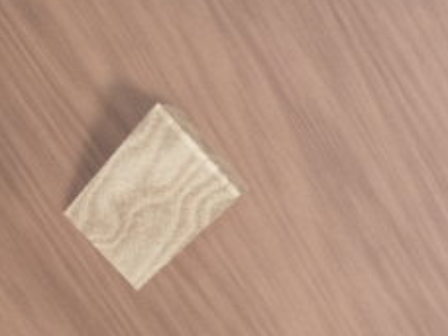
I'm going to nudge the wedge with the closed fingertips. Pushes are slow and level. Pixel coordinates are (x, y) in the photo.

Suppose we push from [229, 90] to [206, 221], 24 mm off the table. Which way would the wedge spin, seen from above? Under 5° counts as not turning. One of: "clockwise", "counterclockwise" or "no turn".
clockwise
